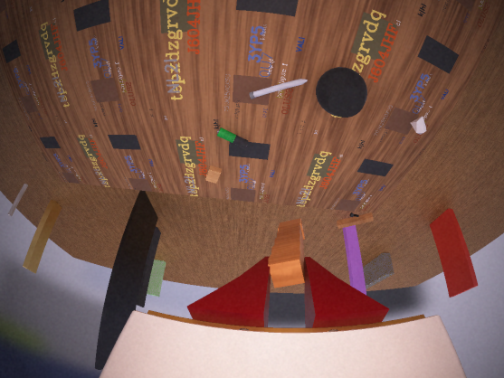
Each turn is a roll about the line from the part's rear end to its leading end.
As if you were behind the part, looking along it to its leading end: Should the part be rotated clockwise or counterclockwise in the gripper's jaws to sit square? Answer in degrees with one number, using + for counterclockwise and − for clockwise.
-15
